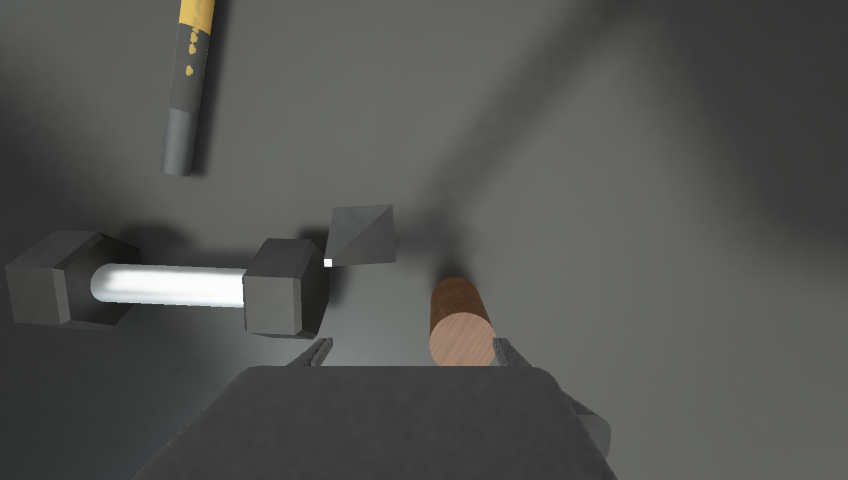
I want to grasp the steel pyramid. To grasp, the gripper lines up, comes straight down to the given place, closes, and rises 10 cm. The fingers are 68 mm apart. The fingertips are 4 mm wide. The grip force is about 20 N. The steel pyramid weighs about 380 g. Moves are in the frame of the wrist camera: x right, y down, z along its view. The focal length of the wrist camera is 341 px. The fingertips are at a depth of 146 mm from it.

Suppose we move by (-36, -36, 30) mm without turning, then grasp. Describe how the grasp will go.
It's held firmly, and lifts cleanly.

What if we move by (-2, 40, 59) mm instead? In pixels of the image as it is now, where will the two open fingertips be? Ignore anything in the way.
(355, 378) and (468, 379)

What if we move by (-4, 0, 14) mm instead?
(332, 332) and (477, 332)
